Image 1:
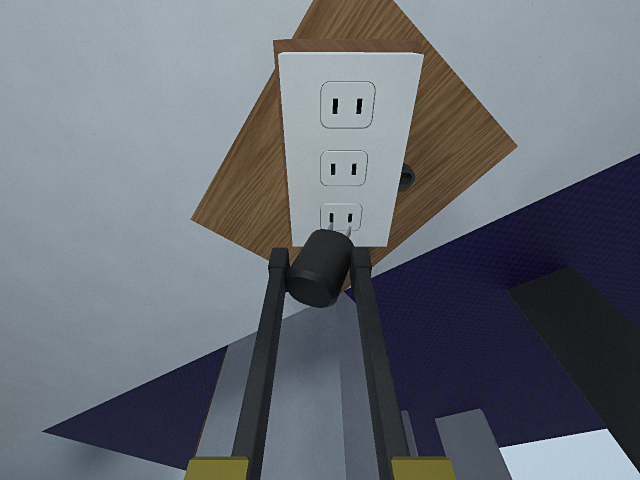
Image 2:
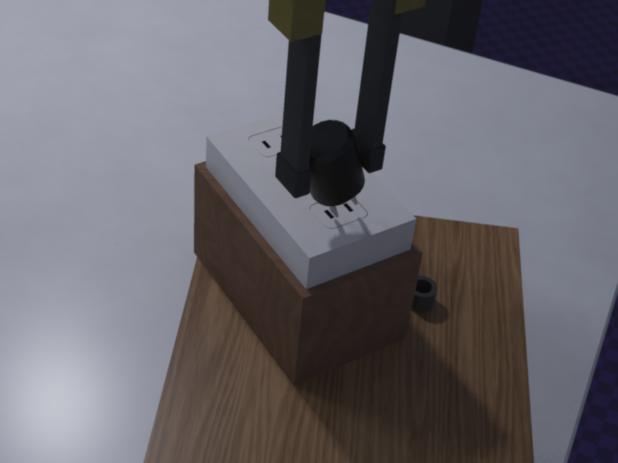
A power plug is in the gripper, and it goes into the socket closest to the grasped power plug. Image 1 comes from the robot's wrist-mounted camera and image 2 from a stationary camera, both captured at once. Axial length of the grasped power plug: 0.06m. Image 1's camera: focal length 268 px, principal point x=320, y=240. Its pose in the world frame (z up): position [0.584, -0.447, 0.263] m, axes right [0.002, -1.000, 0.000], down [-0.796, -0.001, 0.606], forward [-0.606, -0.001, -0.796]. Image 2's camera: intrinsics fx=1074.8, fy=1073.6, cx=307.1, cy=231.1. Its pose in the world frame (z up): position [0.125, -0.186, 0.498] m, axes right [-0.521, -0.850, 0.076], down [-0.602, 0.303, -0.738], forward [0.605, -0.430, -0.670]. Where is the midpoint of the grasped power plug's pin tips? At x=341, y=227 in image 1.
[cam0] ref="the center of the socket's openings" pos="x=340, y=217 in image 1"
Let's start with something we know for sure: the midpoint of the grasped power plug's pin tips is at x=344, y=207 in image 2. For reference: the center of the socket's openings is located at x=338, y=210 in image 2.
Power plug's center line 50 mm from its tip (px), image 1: x=315, y=279
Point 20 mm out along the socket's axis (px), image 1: x=342, y=235
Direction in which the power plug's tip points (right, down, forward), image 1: [0.34, -0.60, 0.73]
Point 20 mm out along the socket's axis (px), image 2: x=342, y=183
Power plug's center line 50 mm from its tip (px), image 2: x=327, y=150
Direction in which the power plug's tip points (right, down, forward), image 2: [0.20, 0.57, 0.80]
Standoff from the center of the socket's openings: 5.7 mm
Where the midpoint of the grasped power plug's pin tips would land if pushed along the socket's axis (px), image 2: x=343, y=215
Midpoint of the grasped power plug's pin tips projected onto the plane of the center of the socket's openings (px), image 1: x=340, y=223
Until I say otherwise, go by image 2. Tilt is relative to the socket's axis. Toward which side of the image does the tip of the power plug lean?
Right
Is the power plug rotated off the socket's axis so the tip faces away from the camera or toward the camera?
Away
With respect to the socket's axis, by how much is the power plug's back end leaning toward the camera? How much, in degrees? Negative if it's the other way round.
14
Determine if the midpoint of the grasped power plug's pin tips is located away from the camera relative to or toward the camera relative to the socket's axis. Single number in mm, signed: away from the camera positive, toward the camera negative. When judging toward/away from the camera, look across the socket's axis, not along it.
-3.5
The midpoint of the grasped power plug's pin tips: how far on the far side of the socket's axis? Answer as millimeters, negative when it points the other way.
-3.5
